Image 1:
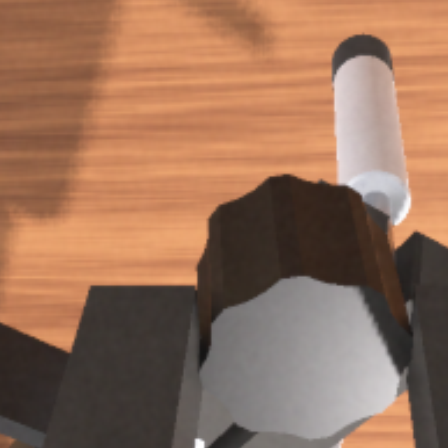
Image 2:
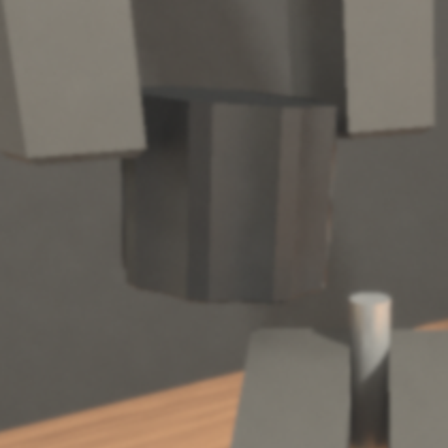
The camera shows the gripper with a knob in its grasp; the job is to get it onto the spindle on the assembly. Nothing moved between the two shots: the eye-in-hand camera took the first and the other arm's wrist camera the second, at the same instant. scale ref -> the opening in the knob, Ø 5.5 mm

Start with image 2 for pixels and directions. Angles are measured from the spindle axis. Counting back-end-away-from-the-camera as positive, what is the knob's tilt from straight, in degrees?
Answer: 2 degrees

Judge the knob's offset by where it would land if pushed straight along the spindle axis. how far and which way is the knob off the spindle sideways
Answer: 19.4 mm left

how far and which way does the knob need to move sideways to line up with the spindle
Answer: 19.4 mm right

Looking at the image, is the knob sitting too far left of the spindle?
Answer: Yes

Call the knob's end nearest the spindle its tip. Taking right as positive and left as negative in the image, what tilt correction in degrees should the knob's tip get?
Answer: 5°

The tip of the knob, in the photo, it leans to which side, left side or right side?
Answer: left

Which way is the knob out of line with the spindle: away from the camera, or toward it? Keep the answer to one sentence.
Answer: It is out of line away from the camera.

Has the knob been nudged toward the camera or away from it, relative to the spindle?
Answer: Away from it

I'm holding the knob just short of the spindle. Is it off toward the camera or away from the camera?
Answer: It's off away from the camera.
